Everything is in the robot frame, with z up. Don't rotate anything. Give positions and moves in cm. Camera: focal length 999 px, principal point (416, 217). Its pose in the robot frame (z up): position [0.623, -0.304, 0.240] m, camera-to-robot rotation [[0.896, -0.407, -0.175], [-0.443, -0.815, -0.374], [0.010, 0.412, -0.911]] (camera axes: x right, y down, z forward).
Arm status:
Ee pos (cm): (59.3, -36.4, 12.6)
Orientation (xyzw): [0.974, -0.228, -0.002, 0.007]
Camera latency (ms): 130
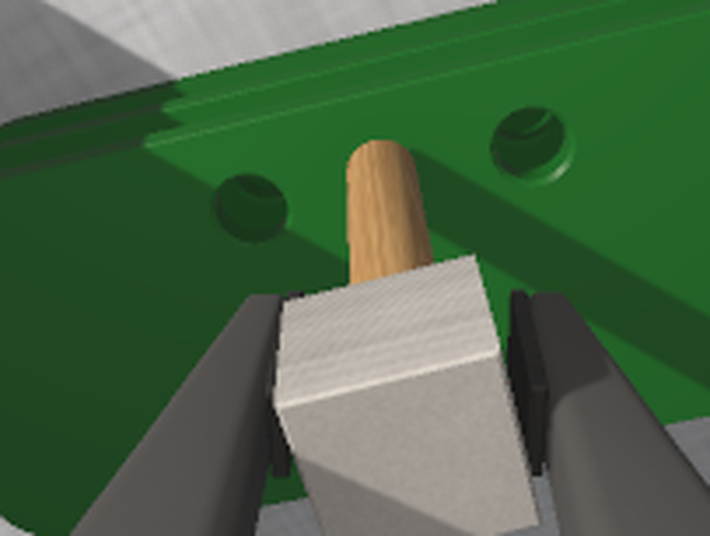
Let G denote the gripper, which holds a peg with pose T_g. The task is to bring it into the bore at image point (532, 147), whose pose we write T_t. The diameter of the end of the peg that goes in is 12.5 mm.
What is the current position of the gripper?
(59.3, -36.4, 12.6)
